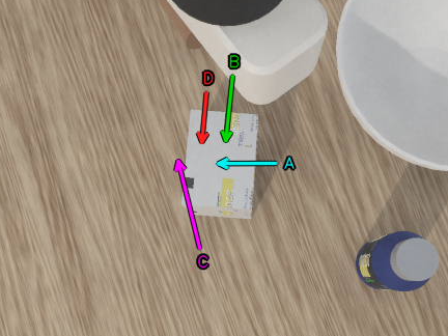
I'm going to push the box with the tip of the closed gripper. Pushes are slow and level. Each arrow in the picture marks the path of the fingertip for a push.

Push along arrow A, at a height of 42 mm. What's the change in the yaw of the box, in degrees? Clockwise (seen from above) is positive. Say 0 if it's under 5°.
0
